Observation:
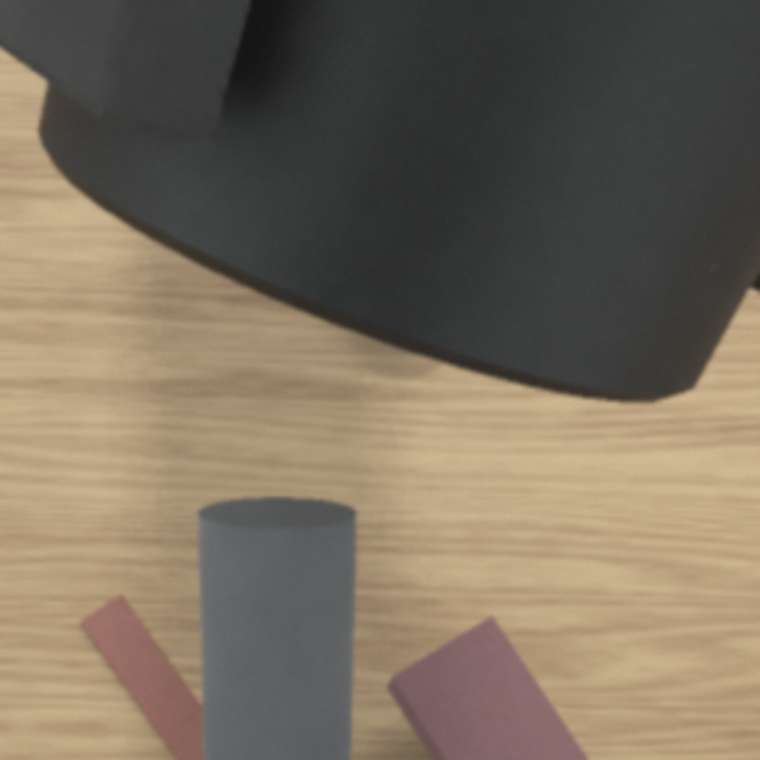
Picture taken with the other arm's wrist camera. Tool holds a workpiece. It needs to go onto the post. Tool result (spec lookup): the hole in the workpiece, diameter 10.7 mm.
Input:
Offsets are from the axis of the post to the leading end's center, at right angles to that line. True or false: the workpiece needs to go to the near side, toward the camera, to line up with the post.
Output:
True
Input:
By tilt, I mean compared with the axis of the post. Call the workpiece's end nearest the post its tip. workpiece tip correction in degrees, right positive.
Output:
19.1
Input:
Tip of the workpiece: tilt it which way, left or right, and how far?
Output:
19.1° to the right
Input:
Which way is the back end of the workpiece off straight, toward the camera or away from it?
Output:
Toward the camera, by 12.0°.
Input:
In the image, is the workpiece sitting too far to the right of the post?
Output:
Yes
